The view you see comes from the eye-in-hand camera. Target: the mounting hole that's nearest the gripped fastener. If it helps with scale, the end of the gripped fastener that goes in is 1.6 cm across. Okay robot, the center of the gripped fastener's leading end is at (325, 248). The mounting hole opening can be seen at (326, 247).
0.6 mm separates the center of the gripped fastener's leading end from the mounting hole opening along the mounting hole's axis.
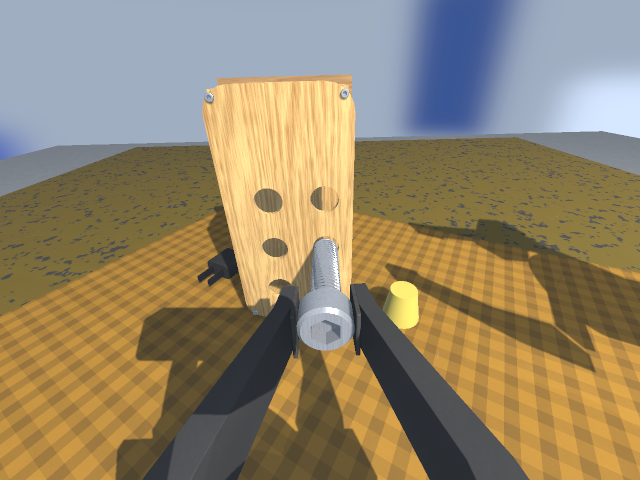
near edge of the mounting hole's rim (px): (325, 236)
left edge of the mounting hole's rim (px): (313, 247)
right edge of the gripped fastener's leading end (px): (336, 248)
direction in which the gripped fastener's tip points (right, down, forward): [0.00, -0.44, 0.90]
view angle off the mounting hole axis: 33°
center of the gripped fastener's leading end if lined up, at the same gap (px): (326, 247)
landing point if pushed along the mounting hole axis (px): (325, 248)
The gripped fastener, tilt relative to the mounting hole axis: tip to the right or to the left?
right
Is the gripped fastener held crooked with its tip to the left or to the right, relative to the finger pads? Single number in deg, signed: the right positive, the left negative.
2
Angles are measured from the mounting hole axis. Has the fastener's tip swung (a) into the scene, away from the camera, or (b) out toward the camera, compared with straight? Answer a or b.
a
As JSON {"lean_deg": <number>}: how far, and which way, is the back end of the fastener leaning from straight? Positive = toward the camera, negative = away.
{"lean_deg": 3}
